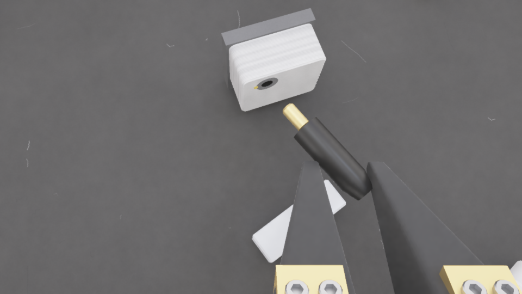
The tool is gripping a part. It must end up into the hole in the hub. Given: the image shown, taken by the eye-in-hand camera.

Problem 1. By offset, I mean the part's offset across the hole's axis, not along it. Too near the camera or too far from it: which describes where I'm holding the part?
Too near the camera.

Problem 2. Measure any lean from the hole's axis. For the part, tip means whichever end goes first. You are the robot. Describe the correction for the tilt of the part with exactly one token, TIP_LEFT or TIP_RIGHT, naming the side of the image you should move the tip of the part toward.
TIP_RIGHT

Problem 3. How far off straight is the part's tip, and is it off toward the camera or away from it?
7°, toward the camera

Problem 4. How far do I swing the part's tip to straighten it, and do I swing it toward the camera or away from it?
7°, away from the camera

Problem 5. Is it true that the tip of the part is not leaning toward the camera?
No
